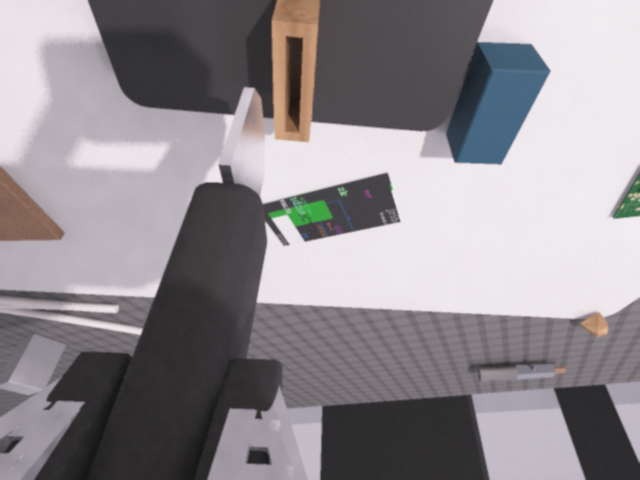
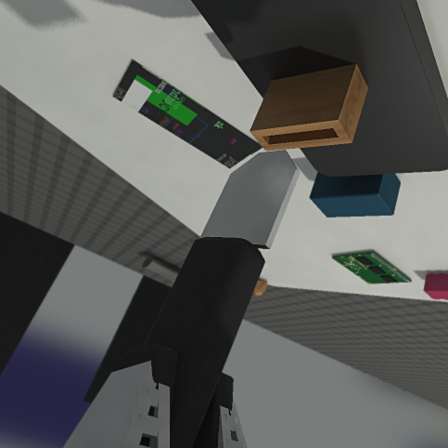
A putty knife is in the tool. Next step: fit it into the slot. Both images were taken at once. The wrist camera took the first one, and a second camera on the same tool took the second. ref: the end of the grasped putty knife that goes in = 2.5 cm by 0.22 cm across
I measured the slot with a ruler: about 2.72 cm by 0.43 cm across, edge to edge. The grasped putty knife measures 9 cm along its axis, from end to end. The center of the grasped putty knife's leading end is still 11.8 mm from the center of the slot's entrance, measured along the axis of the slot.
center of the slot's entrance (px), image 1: (293, 89)
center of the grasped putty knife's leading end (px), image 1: (260, 116)
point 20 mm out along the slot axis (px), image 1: (286, 134)
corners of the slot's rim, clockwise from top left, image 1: (285, 35), (303, 37), (299, 132), (285, 131)
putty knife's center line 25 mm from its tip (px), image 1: (242, 187)
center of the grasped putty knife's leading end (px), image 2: (272, 152)
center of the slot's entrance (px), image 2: (298, 136)
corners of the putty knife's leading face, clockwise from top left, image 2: (259, 152), (285, 149), (287, 152), (261, 154)
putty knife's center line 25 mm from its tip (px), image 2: (241, 222)
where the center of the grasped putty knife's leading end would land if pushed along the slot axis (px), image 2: (284, 122)
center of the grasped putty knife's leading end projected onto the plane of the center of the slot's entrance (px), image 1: (266, 91)

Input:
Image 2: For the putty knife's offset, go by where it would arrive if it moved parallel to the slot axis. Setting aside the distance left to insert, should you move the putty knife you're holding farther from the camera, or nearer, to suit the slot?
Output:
Farther

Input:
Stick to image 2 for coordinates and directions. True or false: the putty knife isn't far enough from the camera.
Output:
True

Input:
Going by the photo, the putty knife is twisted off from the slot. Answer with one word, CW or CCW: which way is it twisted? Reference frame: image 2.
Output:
CCW

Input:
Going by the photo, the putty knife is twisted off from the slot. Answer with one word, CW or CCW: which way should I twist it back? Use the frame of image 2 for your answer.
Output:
CW

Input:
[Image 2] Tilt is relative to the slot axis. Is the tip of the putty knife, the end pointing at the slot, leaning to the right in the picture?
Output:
Yes

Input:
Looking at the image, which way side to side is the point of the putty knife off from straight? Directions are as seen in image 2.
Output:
Right

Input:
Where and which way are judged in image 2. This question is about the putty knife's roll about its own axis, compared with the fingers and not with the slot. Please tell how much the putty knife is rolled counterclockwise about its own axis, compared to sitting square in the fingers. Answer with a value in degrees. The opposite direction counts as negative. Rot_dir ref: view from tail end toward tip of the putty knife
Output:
0

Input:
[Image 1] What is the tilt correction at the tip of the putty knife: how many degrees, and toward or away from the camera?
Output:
2° away from the camera

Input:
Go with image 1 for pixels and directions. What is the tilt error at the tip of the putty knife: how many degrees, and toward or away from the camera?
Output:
2° toward the camera

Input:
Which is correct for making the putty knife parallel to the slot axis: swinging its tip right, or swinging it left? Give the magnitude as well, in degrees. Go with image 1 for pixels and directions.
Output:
1° left
